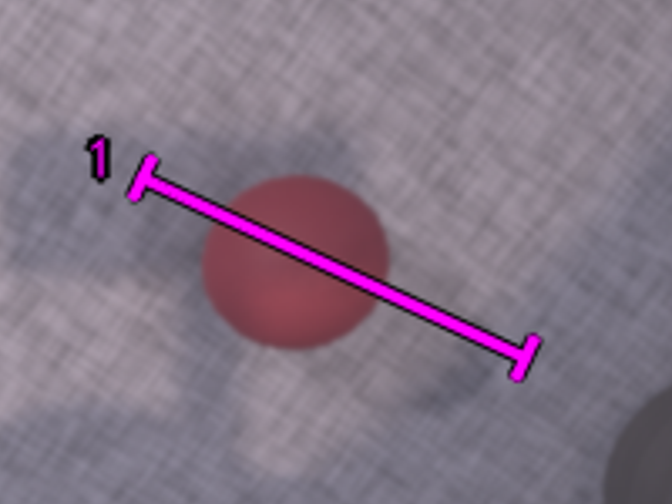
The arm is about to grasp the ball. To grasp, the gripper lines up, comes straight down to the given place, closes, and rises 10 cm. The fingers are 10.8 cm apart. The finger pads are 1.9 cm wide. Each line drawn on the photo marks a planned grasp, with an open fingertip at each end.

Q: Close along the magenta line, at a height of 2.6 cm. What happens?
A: It's held firmly, and lifts cleanly.
